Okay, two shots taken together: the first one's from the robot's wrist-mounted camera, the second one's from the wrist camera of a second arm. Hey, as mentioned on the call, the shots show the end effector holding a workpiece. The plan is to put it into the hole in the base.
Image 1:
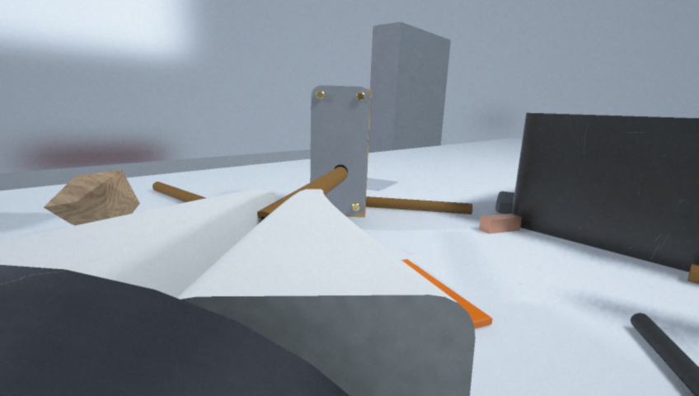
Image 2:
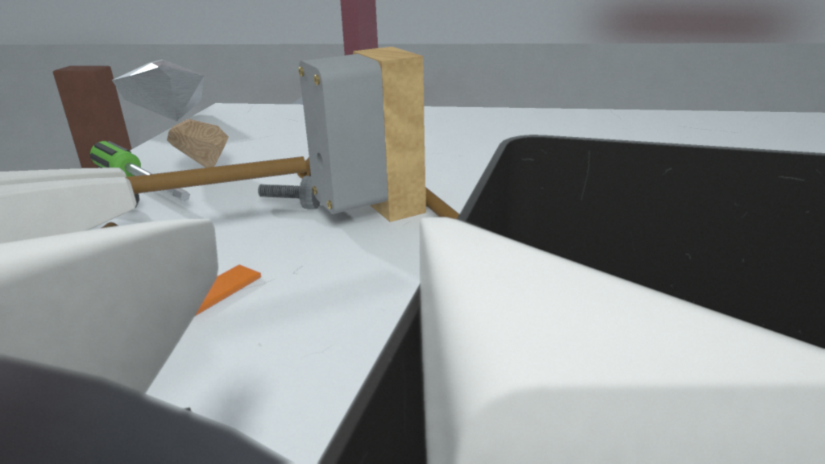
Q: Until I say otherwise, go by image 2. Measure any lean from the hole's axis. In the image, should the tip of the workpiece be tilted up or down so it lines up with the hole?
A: up
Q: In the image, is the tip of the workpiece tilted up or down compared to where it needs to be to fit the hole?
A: down
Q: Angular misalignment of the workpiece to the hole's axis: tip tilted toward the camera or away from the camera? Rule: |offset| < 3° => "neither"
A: toward
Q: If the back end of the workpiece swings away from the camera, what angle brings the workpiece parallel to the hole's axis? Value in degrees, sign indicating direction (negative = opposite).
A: -5.8
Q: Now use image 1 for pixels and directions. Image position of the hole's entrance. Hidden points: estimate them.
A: (340, 171)
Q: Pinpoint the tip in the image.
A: (340, 174)
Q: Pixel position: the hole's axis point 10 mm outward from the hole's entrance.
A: (339, 174)
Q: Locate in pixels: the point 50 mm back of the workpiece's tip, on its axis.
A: (318, 188)
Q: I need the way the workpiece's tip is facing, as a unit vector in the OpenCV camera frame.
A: [0.17, -0.19, 0.97]
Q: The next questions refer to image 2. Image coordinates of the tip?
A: (304, 164)
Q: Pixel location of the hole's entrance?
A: (320, 160)
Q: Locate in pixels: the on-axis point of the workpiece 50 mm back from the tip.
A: (204, 176)
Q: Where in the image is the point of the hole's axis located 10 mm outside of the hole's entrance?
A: (301, 164)
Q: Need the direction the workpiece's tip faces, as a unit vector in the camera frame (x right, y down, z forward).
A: [0.93, -0.16, 0.33]
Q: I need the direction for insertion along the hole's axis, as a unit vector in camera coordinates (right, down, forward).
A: [0.88, -0.24, 0.41]
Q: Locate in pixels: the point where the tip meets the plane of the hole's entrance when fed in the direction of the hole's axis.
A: (320, 161)
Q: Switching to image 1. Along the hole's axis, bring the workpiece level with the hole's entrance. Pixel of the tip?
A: (341, 171)
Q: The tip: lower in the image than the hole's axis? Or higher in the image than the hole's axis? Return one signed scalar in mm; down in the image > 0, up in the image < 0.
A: 0.0
